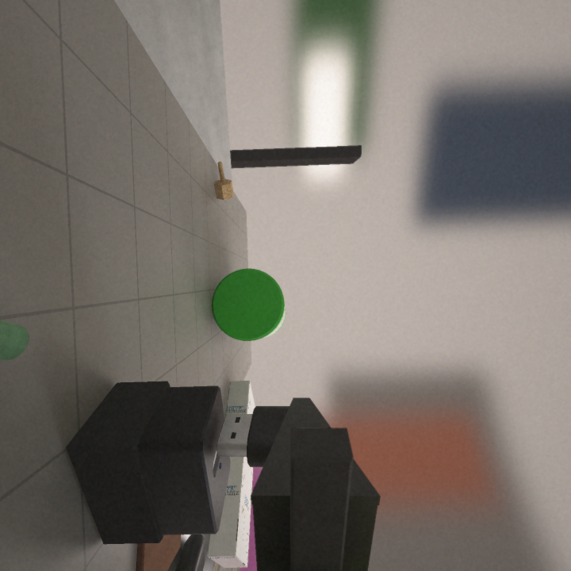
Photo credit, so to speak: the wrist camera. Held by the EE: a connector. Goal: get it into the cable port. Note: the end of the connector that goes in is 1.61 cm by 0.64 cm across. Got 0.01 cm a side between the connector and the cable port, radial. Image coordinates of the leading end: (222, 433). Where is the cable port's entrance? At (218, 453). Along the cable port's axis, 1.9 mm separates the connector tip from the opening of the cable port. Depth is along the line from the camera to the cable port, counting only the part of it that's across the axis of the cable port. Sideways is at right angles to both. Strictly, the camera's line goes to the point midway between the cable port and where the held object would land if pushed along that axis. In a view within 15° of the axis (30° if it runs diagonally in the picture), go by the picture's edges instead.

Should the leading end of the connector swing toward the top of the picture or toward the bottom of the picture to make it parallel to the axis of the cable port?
Down
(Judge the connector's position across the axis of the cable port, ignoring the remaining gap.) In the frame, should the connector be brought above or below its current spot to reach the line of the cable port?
Below
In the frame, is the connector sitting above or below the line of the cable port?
Above
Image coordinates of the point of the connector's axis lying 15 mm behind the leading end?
(262, 434)
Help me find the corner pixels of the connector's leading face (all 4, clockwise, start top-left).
(226, 410), (228, 423), (217, 459), (215, 446)
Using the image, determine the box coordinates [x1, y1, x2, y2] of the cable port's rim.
[212, 432, 222, 477]
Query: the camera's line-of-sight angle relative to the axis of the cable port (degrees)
78 degrees
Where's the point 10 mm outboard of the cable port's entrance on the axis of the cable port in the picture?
(245, 453)
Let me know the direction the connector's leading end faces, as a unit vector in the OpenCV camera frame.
[-1.00, 0.02, 0.07]
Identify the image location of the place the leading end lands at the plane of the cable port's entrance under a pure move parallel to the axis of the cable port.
(217, 434)
